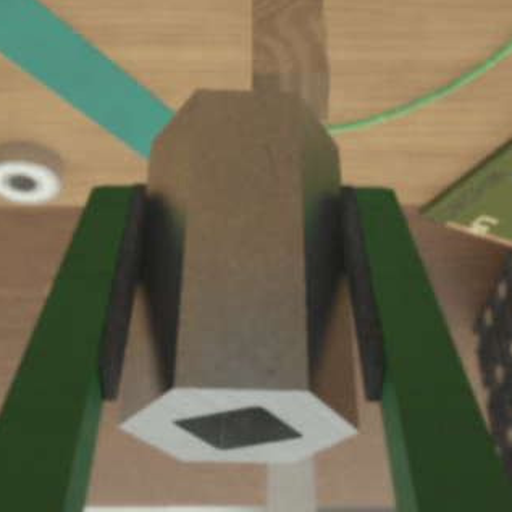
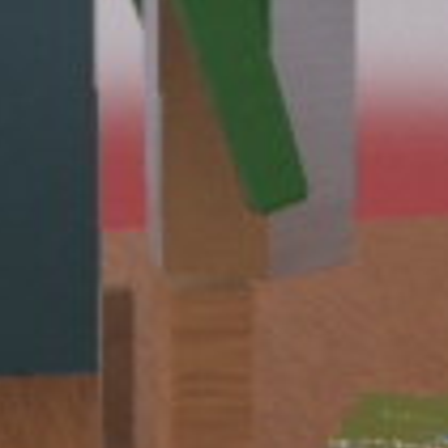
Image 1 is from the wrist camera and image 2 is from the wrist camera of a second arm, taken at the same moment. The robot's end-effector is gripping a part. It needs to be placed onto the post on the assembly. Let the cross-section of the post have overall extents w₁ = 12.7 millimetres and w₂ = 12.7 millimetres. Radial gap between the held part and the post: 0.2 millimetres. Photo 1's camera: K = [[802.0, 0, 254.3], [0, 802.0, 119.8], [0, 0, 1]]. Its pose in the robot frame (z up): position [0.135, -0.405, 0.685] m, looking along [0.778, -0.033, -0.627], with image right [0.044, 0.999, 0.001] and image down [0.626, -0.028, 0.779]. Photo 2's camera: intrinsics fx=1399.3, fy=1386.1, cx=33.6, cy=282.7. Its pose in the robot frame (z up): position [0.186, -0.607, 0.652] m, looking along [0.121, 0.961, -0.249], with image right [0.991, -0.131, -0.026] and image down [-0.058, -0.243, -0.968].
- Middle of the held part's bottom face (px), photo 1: (245, 143)
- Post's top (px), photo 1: (290, 98)
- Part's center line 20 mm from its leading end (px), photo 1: (243, 247)
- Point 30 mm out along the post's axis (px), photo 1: (297, 257)
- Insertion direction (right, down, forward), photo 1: [0.00, -0.78, 0.63]
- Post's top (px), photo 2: (203, 281)
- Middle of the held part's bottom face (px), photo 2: (246, 254)
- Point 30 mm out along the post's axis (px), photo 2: (204, 87)
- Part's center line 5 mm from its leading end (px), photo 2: (246, 221)
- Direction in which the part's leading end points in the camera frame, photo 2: [0.04, 0.96, 0.26]
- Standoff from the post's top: 5.8 mm
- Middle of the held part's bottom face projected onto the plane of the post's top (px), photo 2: (245, 292)
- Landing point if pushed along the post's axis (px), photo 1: (245, 116)

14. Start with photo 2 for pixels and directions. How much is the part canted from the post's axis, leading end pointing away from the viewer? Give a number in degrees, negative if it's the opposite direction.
1

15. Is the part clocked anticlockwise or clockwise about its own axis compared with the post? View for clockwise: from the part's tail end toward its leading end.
Anticlockwise

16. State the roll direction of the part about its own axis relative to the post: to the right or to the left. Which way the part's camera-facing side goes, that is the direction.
Right

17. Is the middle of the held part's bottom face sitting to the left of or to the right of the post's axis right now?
Right

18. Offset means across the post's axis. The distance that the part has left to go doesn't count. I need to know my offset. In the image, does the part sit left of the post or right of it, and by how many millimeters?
Right of it, 6.3 mm

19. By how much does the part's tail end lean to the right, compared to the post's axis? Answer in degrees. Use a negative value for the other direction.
-1

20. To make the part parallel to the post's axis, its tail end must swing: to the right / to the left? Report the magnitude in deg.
1 degree right

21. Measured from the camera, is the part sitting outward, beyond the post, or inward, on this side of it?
Inward
